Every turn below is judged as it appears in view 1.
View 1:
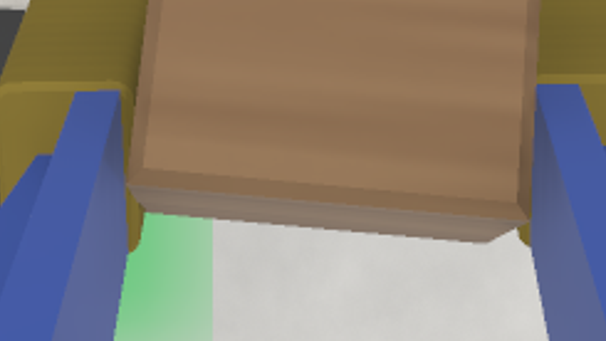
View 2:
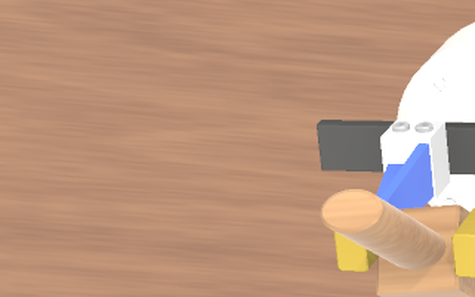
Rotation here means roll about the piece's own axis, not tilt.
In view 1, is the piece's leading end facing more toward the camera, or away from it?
Away

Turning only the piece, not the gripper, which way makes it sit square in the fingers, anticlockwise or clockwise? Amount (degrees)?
Anticlockwise, 6°

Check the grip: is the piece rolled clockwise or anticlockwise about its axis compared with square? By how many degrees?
Clockwise, 6°
